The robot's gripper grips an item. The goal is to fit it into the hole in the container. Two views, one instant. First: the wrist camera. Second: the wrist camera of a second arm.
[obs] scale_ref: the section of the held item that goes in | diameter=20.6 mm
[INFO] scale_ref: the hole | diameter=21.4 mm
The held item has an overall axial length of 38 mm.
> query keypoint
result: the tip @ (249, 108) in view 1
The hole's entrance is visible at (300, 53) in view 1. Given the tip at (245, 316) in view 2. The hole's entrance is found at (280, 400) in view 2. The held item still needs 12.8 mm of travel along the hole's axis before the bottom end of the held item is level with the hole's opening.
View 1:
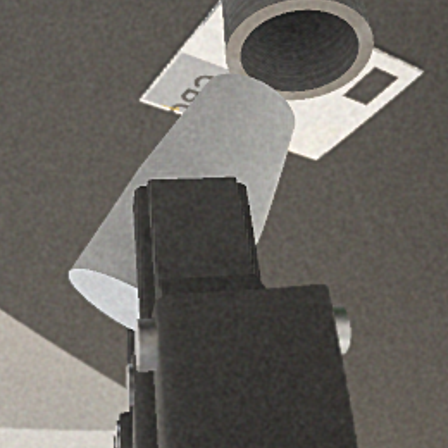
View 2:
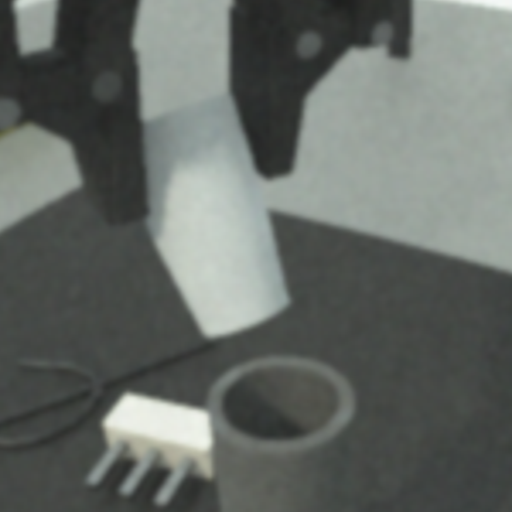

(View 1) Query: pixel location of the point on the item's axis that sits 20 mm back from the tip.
(195, 209)
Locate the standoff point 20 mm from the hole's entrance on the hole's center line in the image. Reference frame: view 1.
(314, 148)
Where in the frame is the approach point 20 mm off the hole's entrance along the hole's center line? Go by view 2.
(274, 307)
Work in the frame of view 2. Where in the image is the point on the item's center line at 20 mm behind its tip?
(206, 212)
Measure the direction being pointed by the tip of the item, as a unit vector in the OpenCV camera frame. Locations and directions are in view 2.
[0.32, 0.89, 0.32]
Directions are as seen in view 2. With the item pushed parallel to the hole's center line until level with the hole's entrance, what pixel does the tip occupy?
(250, 373)
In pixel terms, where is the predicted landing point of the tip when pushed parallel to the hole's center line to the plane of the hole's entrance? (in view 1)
(244, 50)
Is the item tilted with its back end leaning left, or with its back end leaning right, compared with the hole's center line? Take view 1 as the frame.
left
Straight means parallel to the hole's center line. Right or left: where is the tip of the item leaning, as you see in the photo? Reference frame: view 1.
right
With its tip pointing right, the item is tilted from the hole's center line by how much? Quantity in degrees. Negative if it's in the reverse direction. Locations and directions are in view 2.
16
